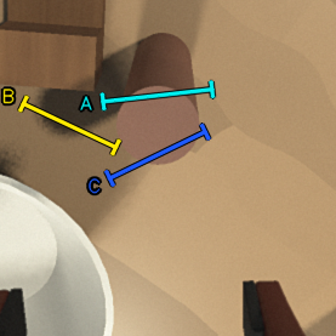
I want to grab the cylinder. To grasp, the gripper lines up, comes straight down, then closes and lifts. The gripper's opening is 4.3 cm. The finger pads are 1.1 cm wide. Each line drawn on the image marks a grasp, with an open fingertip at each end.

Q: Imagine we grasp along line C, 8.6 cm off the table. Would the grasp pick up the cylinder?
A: No.
